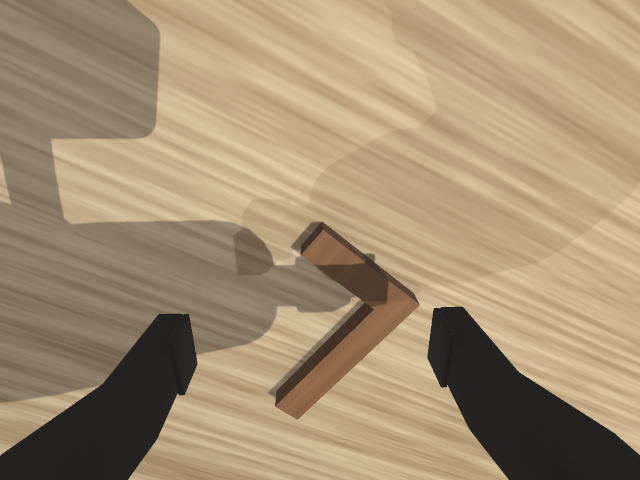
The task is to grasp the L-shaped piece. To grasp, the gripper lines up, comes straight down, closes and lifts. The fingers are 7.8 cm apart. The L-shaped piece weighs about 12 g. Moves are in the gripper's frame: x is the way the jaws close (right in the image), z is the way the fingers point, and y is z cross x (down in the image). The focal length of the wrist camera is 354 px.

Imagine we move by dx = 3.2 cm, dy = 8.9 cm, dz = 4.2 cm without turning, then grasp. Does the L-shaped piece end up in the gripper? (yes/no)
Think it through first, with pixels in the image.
Open fingertips: [301, 424] and [445, 419]
Their height above the table: 0.6 cm
Way in: a finger hits the L-shaped piece at [299, 416].
Answer: no

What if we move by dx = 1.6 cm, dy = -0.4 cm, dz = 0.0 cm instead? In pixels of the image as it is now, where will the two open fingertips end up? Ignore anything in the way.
[242, 326] and [479, 320]

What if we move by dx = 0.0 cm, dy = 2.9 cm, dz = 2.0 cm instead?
[218, 367] and [407, 362]

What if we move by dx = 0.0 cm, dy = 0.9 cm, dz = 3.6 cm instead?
[222, 303] and [401, 299]
